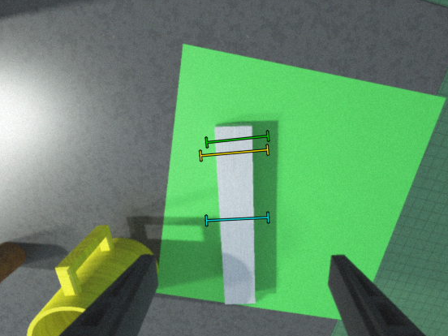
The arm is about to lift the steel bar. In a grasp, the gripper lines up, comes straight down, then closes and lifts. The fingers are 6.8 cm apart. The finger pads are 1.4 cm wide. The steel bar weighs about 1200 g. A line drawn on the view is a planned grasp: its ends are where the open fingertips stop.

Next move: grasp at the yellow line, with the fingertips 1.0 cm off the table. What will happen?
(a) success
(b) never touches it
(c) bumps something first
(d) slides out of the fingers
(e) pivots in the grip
e
